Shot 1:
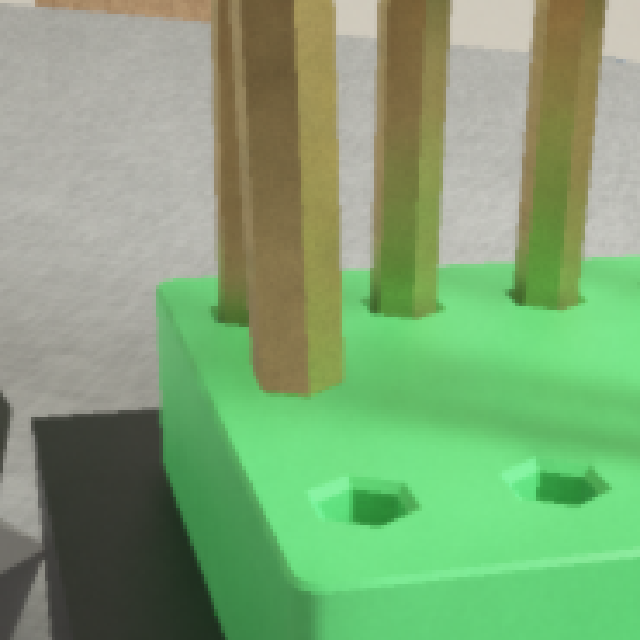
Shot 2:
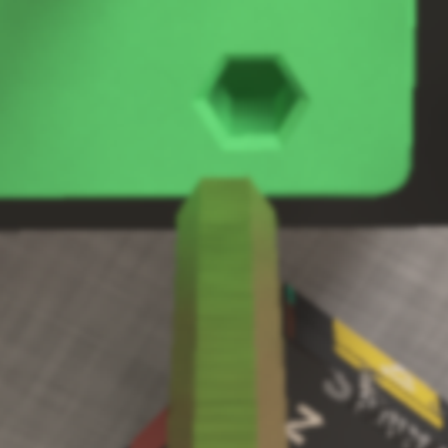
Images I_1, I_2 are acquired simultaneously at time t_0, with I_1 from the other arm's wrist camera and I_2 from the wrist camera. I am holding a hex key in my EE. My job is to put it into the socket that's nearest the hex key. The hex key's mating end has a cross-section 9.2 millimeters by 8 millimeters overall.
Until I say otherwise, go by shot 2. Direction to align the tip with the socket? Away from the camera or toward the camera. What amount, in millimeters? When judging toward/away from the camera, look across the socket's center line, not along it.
6.2 mm toward
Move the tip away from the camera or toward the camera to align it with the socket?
toward
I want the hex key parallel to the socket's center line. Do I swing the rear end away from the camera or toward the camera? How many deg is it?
2.7° toward
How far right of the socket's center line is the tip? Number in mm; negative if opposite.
-2.2
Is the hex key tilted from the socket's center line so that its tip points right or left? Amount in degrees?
1.3° left
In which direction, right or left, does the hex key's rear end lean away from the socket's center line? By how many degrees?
1.3° right
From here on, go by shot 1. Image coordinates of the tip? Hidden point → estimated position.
(298, 381)
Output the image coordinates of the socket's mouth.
(363, 500)
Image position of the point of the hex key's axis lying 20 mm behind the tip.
(289, 172)
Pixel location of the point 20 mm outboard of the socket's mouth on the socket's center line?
(368, 306)
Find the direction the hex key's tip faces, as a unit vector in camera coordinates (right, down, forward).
[-0.01, 0.86, 0.52]
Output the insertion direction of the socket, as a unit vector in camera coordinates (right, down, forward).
[-0.05, 0.87, 0.49]
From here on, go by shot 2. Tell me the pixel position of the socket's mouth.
(252, 102)
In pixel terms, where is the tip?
(226, 211)
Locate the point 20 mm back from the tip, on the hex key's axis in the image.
(226, 326)
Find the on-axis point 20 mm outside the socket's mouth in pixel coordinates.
(250, 189)
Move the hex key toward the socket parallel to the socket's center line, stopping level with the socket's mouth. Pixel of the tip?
(228, 157)
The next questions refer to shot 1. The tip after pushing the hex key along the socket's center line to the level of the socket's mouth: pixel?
(298, 495)
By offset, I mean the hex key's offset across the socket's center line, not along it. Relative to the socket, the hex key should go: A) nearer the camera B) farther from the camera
A
